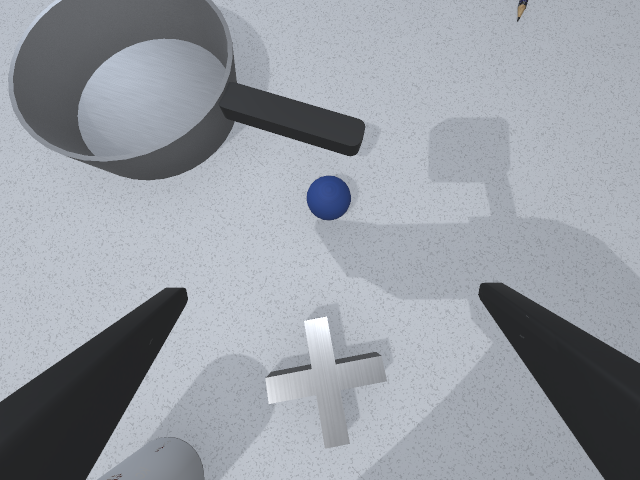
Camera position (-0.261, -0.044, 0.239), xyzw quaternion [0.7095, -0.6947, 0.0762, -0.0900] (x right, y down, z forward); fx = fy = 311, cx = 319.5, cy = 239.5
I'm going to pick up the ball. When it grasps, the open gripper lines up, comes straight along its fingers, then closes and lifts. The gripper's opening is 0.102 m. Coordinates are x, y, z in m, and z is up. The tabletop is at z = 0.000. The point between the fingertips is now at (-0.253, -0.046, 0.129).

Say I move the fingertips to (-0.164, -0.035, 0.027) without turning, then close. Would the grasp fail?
Yes

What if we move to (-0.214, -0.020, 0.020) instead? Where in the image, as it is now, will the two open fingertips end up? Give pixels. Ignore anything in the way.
(223, 249) and (364, 246)

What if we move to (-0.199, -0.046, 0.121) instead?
(211, 164) and (457, 159)

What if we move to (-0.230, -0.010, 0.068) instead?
(174, 259) and (356, 256)

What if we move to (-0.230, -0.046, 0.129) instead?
(194, 231) and (473, 226)
